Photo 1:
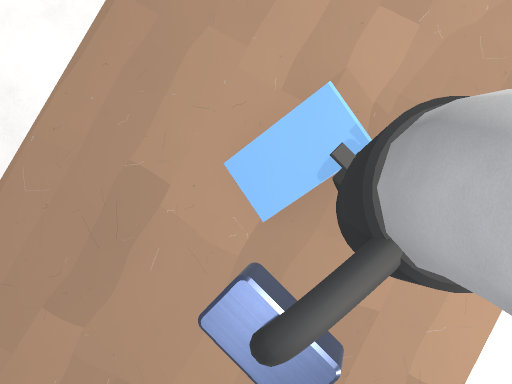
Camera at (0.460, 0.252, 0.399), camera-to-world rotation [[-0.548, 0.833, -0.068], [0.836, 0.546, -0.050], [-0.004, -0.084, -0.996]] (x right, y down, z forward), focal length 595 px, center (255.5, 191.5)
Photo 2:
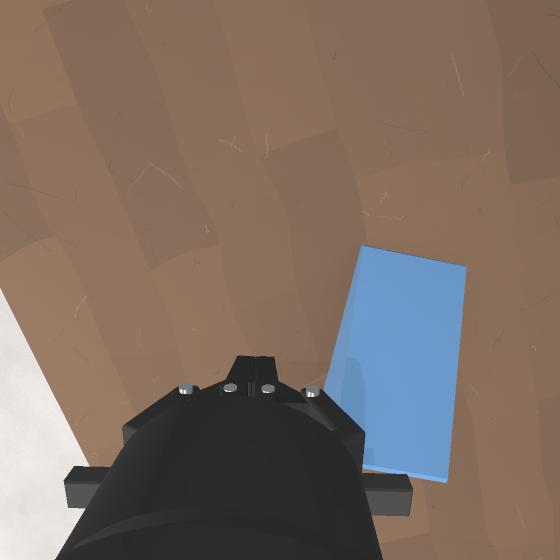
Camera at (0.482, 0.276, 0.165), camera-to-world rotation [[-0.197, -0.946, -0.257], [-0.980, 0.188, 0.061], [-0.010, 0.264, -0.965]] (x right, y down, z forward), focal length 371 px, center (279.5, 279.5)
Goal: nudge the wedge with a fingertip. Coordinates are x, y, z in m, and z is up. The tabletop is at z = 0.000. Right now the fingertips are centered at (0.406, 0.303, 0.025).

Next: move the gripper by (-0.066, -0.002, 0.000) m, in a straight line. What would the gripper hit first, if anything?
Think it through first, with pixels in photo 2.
Path of the gripper's tip: (255, 376) to (289, 499)
Height above the table: 0.025 m to 0.025 m
Nothing is in the way.
Answer: Nothing
